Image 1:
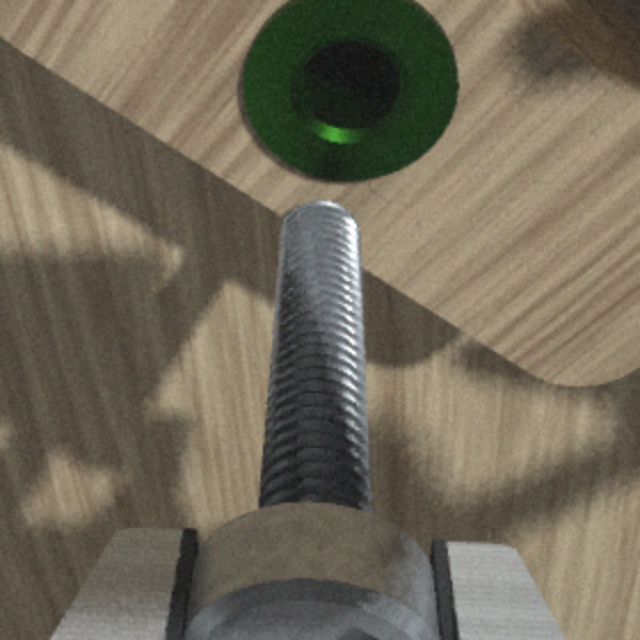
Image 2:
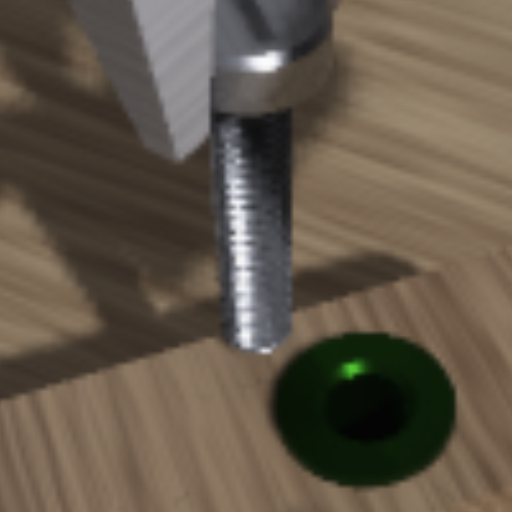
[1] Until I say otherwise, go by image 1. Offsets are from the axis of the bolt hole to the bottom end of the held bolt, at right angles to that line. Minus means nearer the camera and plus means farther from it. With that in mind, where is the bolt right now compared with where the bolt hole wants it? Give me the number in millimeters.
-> +19.5 mm

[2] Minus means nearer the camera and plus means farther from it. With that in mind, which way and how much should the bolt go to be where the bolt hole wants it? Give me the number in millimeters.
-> -19.5 mm

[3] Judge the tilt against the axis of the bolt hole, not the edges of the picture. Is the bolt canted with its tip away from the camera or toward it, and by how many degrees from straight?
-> Tip away from the camera, 2.0°

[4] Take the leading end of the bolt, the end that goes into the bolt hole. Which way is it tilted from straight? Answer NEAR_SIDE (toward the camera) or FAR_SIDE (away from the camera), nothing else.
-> FAR_SIDE

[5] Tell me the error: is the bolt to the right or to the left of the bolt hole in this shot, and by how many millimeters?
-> To the left, 3.4 millimeters

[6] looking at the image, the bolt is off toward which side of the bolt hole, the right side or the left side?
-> the left side

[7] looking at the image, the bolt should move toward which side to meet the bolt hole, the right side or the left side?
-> the right side
